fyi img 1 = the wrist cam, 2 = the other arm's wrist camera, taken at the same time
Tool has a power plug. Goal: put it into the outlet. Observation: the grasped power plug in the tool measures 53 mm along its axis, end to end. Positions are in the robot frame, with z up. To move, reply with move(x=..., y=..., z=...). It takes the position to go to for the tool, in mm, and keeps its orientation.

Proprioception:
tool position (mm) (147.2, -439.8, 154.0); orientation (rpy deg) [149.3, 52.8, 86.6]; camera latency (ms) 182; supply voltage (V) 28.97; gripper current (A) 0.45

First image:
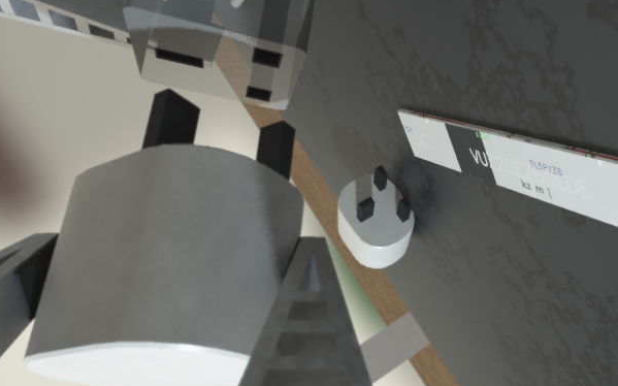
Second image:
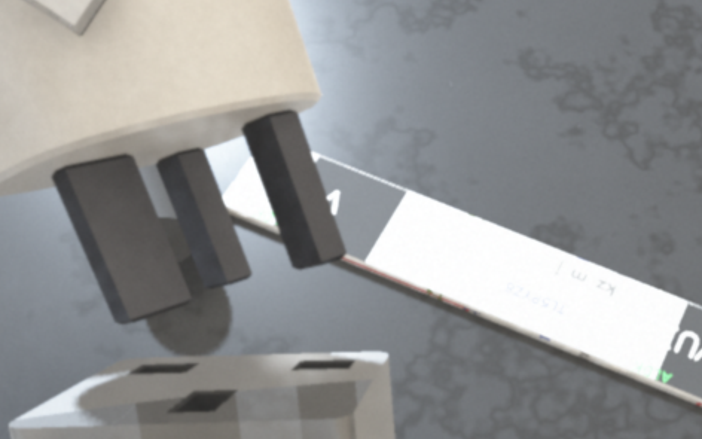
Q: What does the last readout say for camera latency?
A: 182 ms
